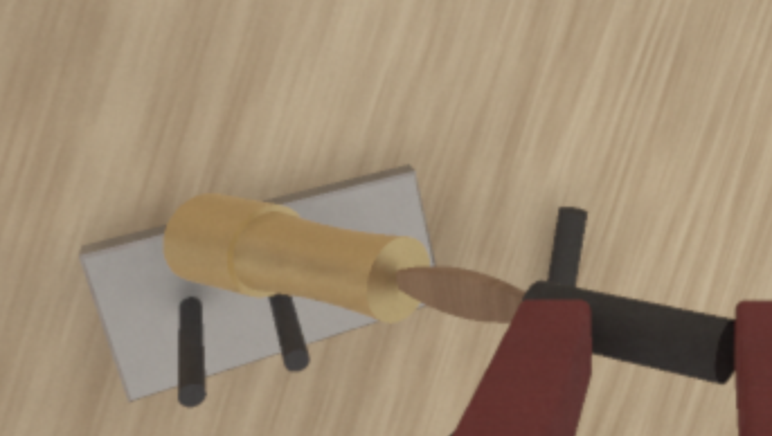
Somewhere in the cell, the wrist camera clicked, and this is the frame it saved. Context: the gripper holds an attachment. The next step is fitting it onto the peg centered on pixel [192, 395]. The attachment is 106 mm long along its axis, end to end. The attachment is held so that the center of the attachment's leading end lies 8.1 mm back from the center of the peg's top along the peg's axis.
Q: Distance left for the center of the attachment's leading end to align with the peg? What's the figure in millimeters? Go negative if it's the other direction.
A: 3.2
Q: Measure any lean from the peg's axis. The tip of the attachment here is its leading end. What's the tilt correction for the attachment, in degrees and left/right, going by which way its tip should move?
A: 35° right
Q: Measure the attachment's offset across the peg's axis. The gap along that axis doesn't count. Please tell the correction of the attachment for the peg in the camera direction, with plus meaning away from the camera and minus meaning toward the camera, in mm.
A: +35.0 mm
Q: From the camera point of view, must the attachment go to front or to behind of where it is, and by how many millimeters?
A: To behind, 35.0 mm
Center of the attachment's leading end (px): [205, 236]
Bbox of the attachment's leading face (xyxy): [162, 192, 244, 281]
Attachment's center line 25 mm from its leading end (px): [301, 258]
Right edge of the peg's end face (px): [206, 393]
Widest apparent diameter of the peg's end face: 30 px
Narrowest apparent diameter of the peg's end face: 23 px
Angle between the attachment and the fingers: 65°
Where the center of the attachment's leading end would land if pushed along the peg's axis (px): [204, 224]
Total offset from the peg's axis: 35.2 mm
